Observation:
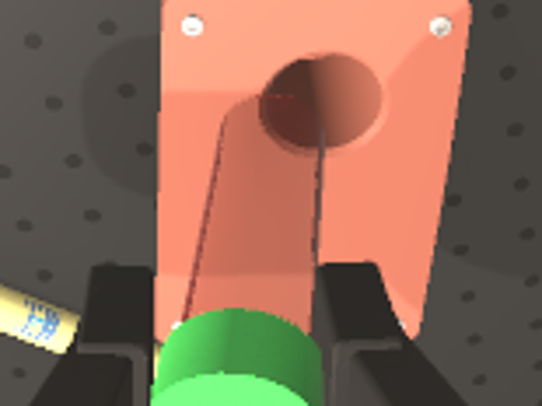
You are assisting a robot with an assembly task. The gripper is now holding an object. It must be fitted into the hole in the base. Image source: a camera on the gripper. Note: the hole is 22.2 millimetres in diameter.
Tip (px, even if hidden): (272, 135)
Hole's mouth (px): (324, 106)
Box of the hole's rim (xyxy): [265, 57, 383, 152]
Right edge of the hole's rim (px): (383, 96)
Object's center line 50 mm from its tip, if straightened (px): (292, 321)
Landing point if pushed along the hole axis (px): (271, 123)
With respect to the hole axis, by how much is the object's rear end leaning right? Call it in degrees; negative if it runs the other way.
-7
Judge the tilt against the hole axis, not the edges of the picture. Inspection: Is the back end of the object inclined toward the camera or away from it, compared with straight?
The back end is inclined 4° toward the camera.
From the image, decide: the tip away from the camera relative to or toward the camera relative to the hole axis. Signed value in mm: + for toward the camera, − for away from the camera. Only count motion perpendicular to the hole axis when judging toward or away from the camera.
-2
